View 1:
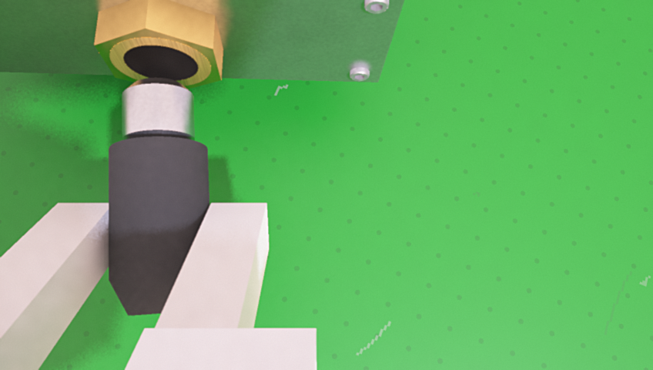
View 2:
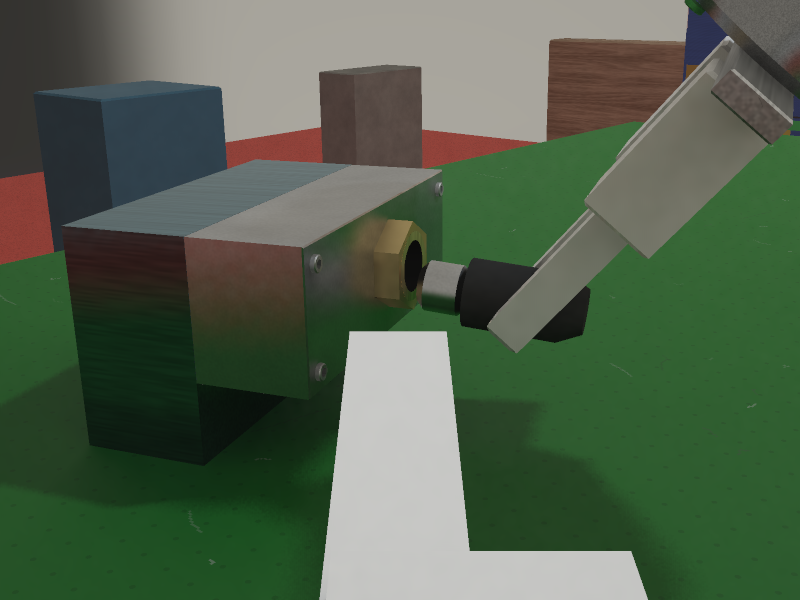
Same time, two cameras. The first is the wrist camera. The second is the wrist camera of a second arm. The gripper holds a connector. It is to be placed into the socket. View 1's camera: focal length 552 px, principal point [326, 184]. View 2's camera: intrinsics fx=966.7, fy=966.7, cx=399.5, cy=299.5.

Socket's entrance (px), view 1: [161, 63]
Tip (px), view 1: [158, 86]
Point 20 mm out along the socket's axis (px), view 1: [152, 154]
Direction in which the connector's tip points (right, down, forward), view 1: [-0.07, -0.98, 0.19]
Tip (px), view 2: [421, 284]
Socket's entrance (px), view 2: [413, 265]
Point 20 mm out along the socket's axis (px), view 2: [479, 272]
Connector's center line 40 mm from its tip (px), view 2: [559, 307]
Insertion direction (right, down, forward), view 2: [-0.93, -0.10, 0.35]
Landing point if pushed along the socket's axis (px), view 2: [411, 283]
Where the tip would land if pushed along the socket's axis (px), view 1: [159, 74]
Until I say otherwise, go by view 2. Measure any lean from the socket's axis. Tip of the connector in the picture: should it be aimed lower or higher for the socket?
lower
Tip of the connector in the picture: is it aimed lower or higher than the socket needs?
higher
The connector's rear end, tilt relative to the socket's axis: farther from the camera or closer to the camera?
Farther
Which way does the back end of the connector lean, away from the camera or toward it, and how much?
Away from the camera, 6.1 degrees.
